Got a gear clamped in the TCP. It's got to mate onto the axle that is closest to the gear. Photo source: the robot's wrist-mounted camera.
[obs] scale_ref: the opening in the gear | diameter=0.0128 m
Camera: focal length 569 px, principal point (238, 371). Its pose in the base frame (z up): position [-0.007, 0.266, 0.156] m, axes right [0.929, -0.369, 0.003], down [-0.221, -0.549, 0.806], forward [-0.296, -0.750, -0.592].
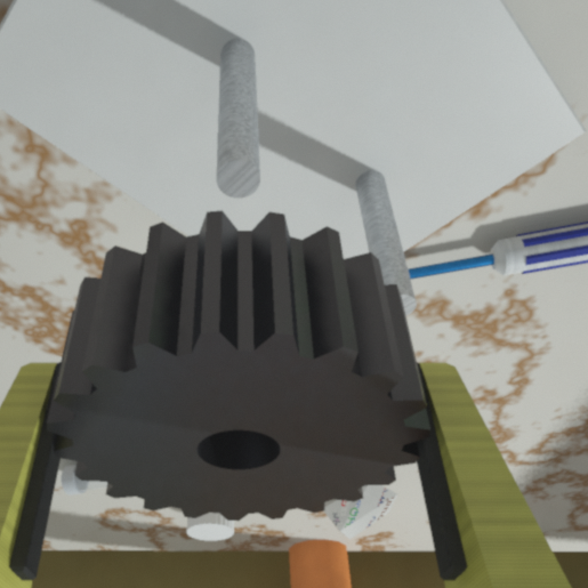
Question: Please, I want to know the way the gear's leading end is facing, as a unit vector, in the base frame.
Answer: [0.00, 0.00, -1.00]

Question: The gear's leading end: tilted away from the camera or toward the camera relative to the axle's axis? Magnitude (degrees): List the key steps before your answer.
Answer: If it were straight, the gear would be seen about 51° from end-on
It's seen about 51° from end-on
Its back end leans 51 - 51 = 0°
Answer: 0 degrees

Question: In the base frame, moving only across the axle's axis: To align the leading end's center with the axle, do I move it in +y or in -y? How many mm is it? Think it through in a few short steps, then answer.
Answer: Move right ≈ 0.1 mm, along [0.93, -0.37, 0.00]
Move away from the camera ≈ -1.5 mm, along [-0.37, -0.93, 0.00]
y: 0.1 × -0.37 + -1.5 × -0.93 = 1.4 mm
Answer: 1.4 mm +y

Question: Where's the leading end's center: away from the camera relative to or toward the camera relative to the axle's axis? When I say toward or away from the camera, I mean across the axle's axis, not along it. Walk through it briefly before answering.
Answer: Leading end at (238, 342), axle at (238, 179)
Gap along the axis ≈ 44.8 mm
Pushed straight on, it lands at (238, 185)
Its miss has a component of 5.7 px away from the camera
Scale that way ≈ 3.89 px/mm
Offset = 5.7 / 3.89 = 1.5 mm
Answer: Away

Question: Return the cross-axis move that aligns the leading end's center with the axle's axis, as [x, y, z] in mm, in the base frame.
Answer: [0.6, 1.3, 0.0]

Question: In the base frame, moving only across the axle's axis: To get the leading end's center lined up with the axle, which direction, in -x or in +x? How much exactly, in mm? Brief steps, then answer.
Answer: Move right ≈ 0.1 mm, along [0.93, -0.37, 0.00]
Move away from the camera ≈ -1.5 mm, along [-0.37, -0.93, 0.00]
x: 0.1 × 0.93 + -1.5 × -0.37 = 0.6 mm
Answer: 0.6 mm +x

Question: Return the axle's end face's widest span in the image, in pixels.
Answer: 44

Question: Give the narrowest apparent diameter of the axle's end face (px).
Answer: 38

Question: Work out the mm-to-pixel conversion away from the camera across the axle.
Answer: 3.9

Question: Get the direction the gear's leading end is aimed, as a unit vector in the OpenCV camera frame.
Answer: [0.00, -0.81, 0.59]

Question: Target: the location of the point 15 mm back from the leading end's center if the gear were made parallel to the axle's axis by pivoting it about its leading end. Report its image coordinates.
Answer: (238, 415)

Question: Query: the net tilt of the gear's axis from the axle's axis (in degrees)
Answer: 0
